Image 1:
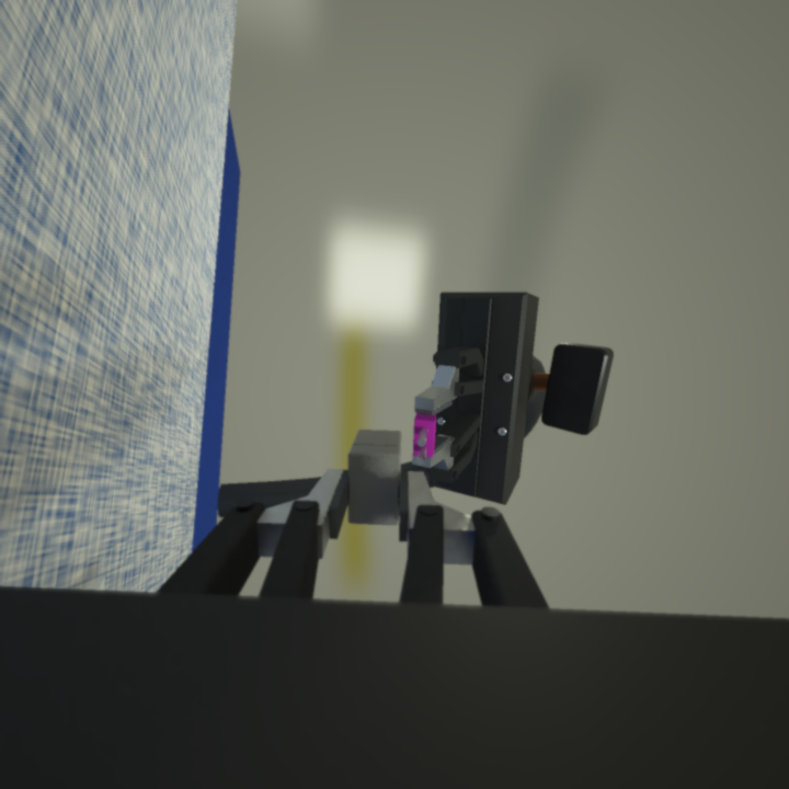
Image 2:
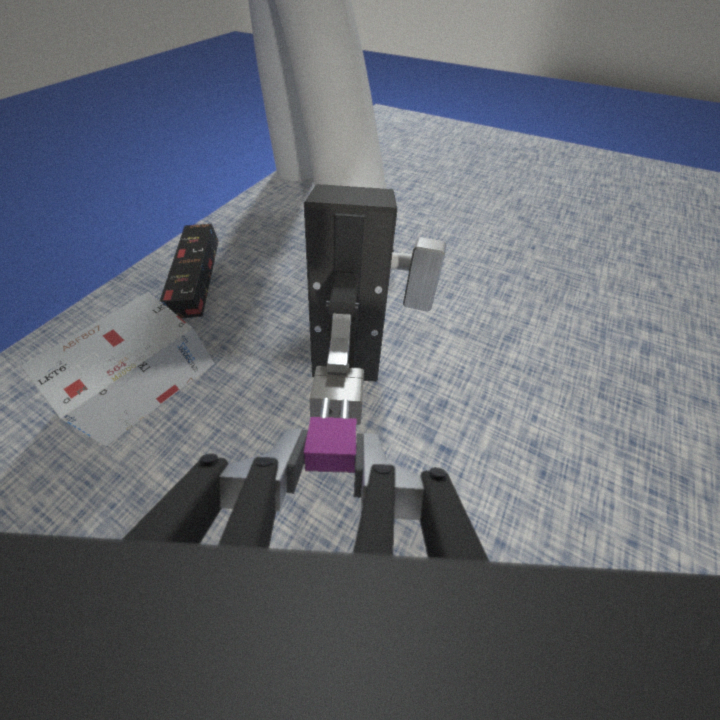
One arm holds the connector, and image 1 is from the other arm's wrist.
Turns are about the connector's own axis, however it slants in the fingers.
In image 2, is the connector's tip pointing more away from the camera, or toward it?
Away
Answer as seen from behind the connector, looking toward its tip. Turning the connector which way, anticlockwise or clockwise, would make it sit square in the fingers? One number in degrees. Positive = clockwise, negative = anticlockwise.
0
